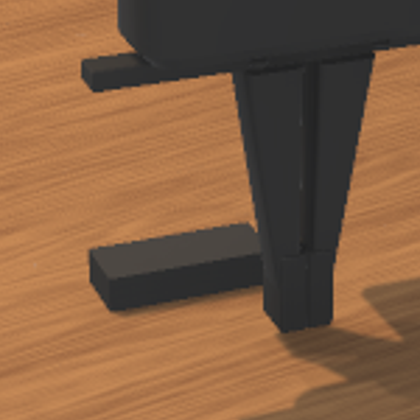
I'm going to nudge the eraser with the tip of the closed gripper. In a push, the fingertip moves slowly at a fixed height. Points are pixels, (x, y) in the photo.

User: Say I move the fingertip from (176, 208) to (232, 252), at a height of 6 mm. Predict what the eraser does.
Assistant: It slides, and turns clockwise by about 30° (seen from above).
